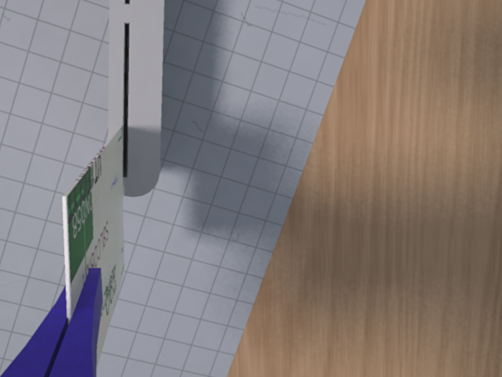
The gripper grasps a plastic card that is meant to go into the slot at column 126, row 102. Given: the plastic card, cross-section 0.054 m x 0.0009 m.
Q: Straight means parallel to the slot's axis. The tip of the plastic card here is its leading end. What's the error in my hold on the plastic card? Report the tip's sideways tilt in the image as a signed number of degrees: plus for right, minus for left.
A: 8°
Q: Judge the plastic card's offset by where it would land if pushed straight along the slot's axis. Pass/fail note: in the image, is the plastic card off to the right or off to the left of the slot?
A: Off to the left
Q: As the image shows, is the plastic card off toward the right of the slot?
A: No
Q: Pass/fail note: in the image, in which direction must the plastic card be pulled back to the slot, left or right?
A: Right
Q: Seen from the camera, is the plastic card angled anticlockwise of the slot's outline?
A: Yes
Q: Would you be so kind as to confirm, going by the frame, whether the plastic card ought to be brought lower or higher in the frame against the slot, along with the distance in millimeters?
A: Higher, 35 mm
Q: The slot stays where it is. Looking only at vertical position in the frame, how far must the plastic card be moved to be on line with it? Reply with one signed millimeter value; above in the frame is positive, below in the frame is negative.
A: +35 mm
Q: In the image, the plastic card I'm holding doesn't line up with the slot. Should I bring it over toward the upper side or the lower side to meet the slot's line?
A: upper
